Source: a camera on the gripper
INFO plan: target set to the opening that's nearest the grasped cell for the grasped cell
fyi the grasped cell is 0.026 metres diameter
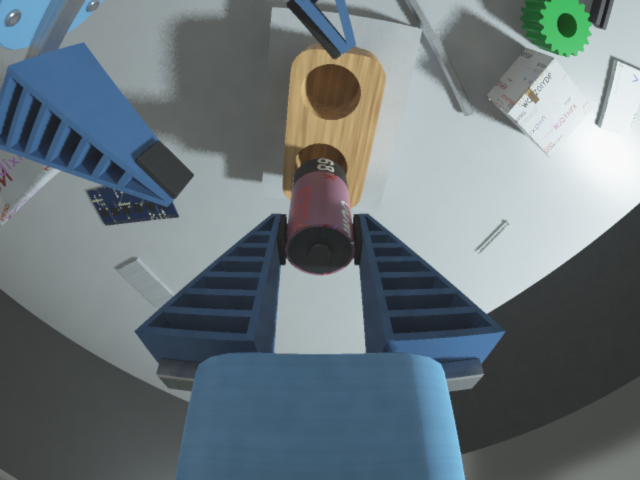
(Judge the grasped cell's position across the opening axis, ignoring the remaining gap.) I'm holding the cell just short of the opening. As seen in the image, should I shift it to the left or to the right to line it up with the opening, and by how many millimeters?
To the left, 1 mm

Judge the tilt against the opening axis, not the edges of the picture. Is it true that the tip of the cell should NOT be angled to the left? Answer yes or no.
yes

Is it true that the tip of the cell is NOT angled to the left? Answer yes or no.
no

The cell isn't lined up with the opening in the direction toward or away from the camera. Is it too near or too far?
Too far
